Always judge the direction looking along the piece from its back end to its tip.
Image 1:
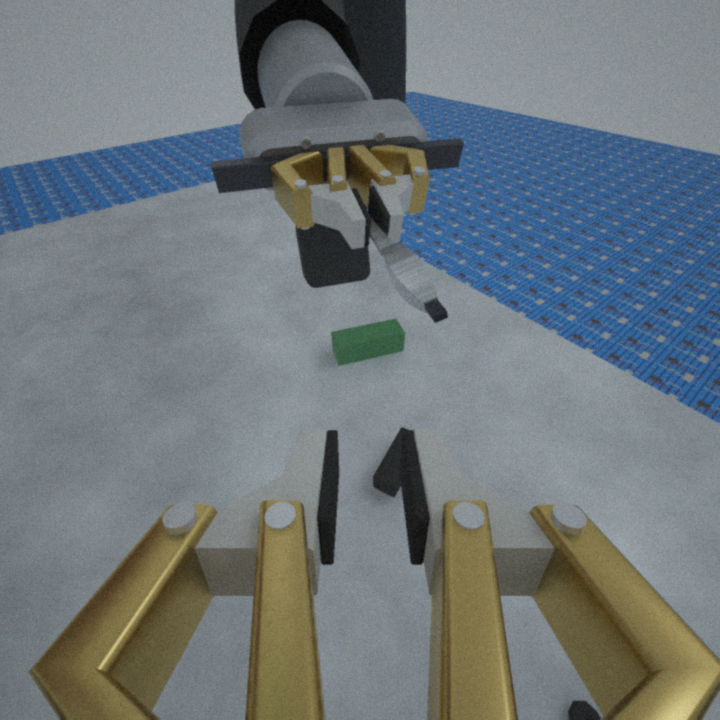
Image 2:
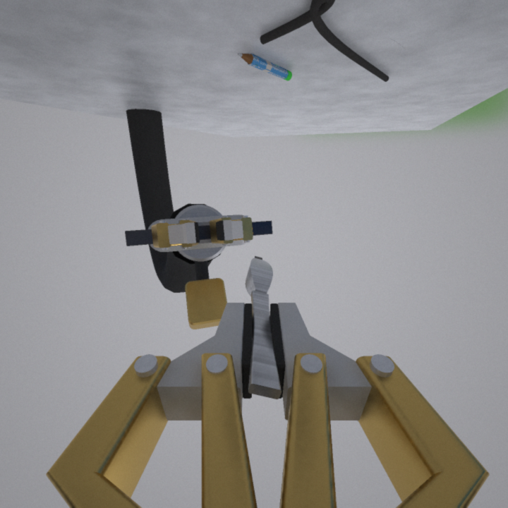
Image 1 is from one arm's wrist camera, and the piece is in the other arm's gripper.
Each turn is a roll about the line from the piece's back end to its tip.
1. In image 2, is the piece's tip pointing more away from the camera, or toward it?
away
